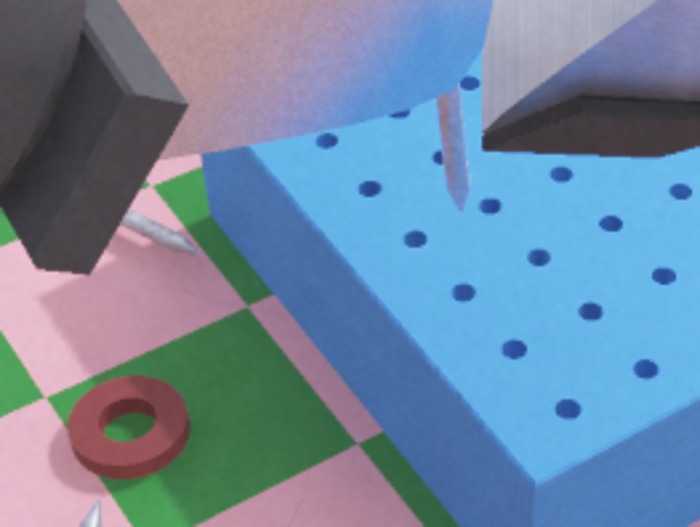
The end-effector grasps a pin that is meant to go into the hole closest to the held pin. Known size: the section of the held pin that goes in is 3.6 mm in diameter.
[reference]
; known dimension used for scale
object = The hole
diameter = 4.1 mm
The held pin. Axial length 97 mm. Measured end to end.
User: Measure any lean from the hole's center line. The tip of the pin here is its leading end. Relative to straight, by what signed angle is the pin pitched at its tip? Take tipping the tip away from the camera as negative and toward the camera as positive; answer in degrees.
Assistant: -7°
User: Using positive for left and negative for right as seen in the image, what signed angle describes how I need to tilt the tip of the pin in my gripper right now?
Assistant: 3°
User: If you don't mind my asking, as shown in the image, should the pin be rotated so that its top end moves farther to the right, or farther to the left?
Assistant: Its top end should move 3° farther to the right.
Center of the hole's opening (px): (463, 292)
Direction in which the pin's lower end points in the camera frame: [0.00, 0.58, 0.82]
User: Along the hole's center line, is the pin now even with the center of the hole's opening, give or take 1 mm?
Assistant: No
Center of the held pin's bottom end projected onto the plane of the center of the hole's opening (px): (462, 288)
